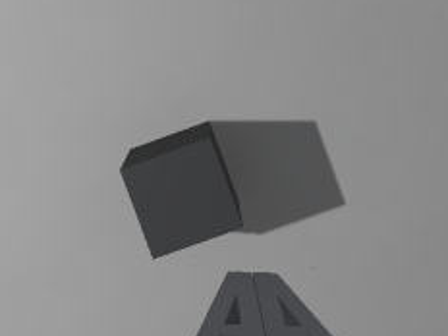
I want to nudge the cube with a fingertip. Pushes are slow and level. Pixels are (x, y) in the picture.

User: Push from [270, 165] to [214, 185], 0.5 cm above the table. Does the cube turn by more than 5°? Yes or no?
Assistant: Yes
